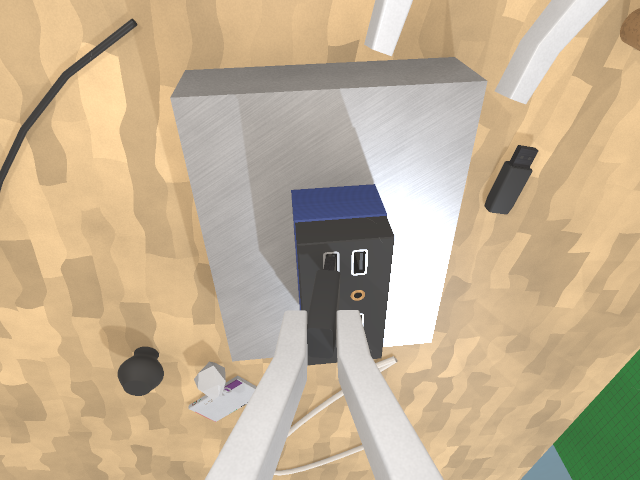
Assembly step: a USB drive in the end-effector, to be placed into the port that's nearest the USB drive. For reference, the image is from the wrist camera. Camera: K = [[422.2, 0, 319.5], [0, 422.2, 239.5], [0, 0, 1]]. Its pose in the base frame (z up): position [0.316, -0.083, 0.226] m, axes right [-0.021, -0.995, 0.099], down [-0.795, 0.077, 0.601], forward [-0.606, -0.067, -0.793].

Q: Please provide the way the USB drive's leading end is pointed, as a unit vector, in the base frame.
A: [-0.08, -0.20, -0.98]
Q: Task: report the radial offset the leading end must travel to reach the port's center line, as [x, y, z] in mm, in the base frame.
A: [0.6, -0.4, 0.0]
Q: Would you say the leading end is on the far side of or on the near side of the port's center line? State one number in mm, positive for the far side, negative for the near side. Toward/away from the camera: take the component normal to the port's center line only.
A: +0.5
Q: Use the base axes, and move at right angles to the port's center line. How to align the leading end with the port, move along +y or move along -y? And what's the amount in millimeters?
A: -y, 0.4 mm
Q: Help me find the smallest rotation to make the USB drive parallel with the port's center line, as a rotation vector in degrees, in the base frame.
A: [12, -5, 0]
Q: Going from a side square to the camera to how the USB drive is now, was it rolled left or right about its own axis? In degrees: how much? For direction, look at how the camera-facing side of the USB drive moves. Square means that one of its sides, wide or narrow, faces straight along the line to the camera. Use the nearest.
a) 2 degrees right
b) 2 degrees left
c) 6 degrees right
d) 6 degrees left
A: d
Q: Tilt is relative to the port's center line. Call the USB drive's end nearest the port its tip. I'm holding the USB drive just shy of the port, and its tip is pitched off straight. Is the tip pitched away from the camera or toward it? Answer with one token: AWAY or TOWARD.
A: AWAY
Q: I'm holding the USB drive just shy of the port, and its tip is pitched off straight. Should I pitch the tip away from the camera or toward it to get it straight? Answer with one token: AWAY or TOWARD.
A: TOWARD
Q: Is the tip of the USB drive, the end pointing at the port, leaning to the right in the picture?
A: Yes
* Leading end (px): (330, 267)
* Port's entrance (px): (331, 264)
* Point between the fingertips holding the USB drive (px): (322, 324)
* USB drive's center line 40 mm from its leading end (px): (321, 333)
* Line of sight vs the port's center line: 41 degrees
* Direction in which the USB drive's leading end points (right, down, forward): [0.10, -0.54, 0.84]
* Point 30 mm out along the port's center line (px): (340, 316)
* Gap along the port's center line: 1.0 mm
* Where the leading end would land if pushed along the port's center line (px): (330, 266)
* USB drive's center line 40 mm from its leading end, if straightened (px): (343, 340)
